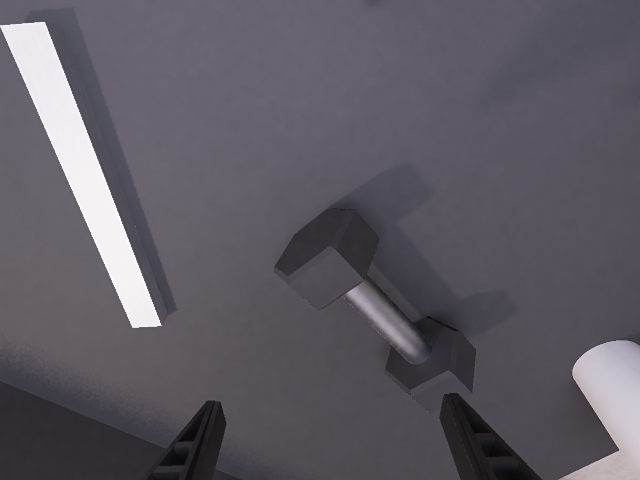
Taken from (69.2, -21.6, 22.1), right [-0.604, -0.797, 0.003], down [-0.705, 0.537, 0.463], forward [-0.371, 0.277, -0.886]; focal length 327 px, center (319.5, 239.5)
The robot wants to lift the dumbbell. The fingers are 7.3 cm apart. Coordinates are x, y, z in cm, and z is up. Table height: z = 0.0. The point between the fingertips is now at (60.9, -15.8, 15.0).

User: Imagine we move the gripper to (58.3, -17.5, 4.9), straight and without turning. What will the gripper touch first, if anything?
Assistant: The dumbbell

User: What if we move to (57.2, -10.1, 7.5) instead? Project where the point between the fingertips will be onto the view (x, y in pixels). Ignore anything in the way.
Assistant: (289, 364)

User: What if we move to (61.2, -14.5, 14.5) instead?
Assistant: (296, 405)

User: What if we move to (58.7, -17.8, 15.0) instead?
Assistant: (416, 417)

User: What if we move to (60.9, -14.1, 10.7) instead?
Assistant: (299, 337)

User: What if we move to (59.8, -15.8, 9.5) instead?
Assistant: (340, 317)

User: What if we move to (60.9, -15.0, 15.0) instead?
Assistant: (313, 417)

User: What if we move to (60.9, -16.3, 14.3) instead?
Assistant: (342, 383)
